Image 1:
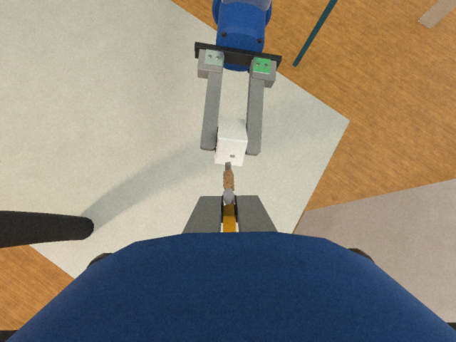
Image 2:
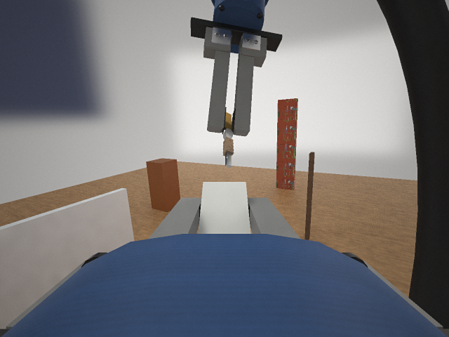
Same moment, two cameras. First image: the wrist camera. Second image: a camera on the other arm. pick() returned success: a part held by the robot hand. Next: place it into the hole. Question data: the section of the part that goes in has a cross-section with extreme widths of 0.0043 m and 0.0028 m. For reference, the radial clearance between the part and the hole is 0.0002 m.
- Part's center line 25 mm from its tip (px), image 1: (228, 184)
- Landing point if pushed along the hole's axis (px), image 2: (229, 189)

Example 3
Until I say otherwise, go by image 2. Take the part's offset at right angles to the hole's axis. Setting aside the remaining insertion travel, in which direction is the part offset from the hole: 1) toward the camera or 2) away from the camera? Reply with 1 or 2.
1
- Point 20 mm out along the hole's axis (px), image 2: (221, 174)
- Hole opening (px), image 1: (232, 156)
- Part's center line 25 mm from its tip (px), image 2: (228, 144)
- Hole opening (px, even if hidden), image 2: (221, 196)

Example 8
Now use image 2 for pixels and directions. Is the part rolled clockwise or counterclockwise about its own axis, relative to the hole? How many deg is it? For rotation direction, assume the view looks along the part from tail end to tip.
Unclear from this view: probably between 5 degrees clockwise and 55 degrees counterclockwise. I'd look again from closer, or from another side.

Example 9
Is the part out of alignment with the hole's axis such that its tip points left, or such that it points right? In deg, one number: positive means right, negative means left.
0
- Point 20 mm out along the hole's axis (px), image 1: (233, 170)

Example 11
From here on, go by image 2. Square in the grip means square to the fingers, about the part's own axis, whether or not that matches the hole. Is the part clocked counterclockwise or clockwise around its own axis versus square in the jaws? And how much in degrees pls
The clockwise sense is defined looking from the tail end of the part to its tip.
Unclear from this view: somewhere between 16 degrees clockwise and 44 degrees counterclockwise. A closer look or another angle would help.
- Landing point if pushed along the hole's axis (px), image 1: (228, 148)
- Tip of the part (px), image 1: (228, 163)
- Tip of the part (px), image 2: (228, 166)
